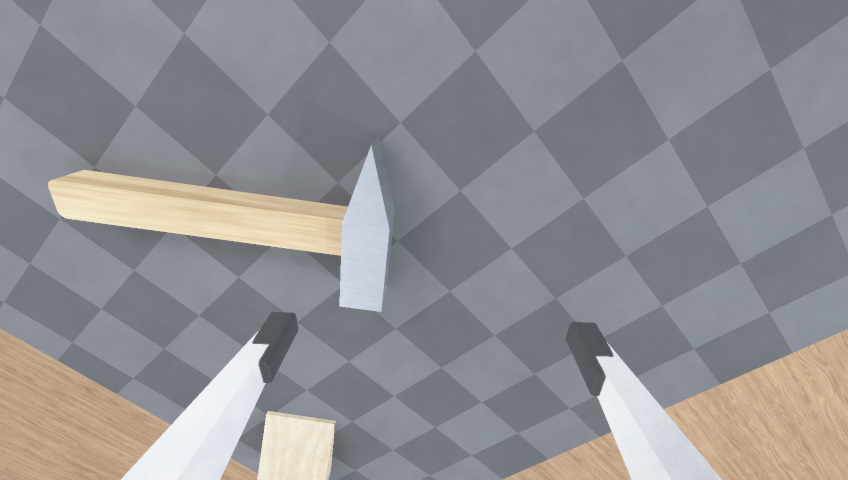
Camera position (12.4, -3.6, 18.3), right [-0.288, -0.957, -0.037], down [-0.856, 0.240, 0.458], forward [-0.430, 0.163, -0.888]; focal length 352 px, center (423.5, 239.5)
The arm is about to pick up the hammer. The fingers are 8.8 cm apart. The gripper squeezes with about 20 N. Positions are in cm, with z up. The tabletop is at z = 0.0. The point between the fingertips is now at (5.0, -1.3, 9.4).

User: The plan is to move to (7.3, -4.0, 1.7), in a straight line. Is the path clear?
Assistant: No.

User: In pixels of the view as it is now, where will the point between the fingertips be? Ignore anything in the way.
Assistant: (474, 170)

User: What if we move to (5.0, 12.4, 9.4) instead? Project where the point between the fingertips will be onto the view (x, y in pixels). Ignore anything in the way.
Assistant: (94, 396)

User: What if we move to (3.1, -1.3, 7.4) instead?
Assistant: (444, 327)

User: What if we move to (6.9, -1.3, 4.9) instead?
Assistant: (420, 218)

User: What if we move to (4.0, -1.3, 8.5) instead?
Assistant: (439, 330)
